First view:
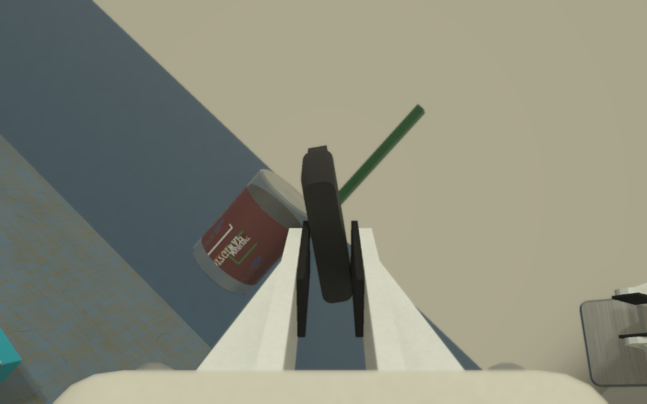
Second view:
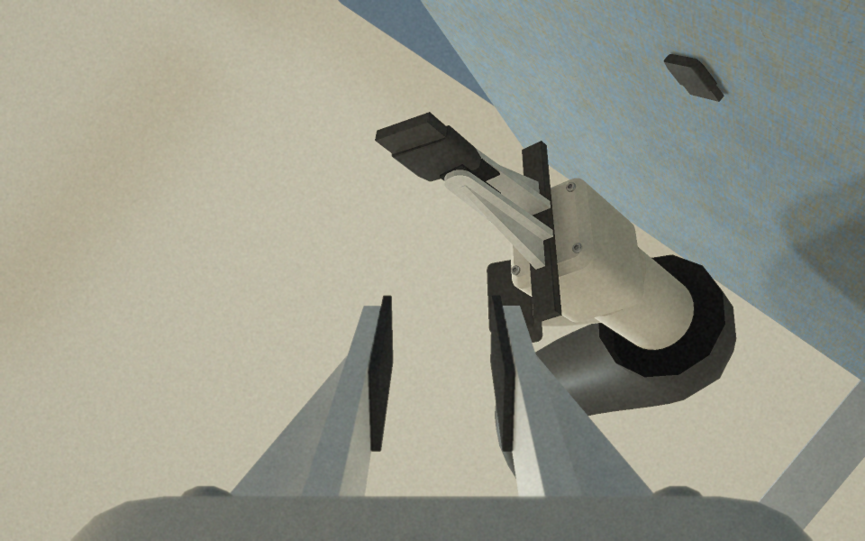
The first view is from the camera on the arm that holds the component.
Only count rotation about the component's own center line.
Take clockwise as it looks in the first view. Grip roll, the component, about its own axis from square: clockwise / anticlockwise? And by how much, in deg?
9.4° anticlockwise
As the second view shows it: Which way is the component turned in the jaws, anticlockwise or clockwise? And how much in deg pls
9.4° clockwise
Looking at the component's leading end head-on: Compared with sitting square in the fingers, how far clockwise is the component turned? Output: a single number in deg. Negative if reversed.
9.4
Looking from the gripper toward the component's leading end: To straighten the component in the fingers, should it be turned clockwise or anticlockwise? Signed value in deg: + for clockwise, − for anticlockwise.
9.4
